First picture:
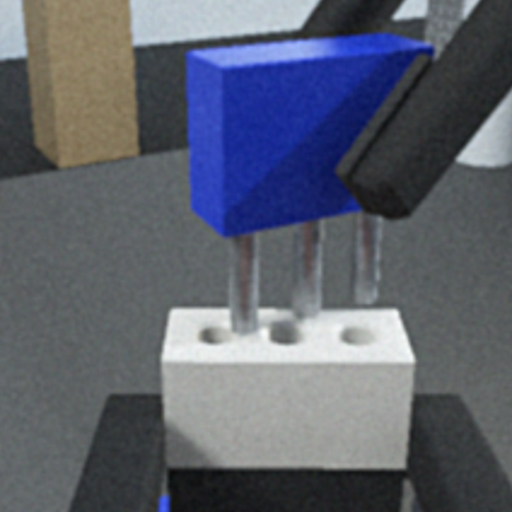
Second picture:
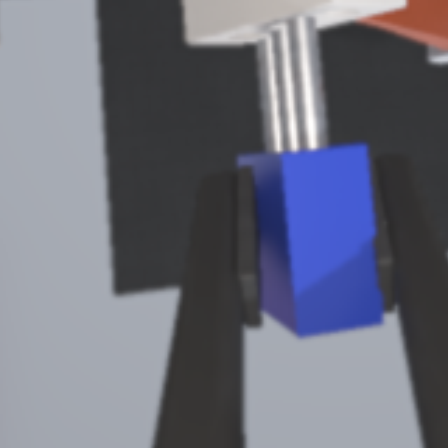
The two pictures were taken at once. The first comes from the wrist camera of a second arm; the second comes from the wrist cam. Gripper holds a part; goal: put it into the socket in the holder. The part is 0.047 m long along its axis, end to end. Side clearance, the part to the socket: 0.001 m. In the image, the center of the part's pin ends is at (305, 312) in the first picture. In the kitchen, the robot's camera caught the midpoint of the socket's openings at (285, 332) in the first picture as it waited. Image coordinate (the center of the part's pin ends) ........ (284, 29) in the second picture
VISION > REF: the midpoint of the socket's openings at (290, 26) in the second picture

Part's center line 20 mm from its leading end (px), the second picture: (294, 148)
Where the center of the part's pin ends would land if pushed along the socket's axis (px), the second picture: (283, 22)
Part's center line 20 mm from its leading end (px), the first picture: (308, 206)
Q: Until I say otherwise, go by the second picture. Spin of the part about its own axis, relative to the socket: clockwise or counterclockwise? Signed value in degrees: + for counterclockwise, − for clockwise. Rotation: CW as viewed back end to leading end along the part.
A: +26
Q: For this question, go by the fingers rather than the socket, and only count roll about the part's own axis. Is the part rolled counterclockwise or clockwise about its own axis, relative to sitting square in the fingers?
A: Clockwise
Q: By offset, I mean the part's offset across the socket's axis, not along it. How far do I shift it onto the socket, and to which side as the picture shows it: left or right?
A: 1 mm to the right
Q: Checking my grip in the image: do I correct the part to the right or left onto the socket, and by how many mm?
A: Right, 1 mm
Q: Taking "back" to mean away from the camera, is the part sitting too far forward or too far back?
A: too far forward
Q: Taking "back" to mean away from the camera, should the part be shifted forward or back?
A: back
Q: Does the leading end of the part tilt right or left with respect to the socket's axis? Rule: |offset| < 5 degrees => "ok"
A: ok
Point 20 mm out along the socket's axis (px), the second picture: (301, 140)
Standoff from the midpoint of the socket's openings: 1 mm
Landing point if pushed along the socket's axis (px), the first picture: (305, 319)
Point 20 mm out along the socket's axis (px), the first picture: (288, 225)
